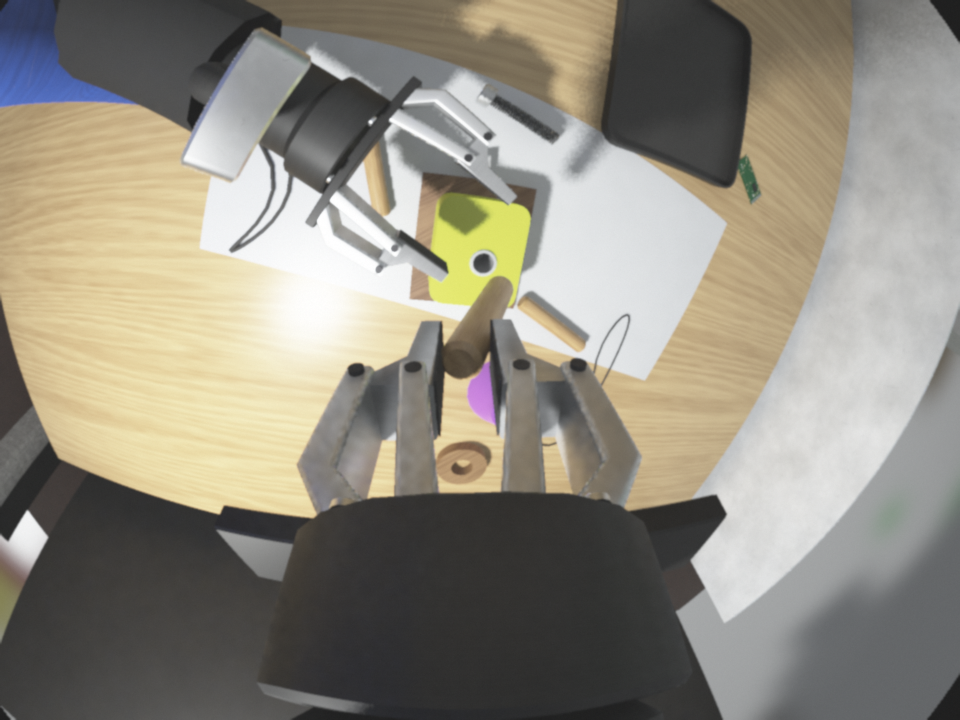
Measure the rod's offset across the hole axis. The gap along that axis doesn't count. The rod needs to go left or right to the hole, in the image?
Right
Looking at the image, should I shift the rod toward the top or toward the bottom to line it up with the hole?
Shift it toward the bottom of the image.
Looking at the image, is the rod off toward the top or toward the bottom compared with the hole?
It's off toward the top of the image.
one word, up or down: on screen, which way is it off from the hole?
up
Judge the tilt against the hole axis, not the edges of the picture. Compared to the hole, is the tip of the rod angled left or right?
Right.
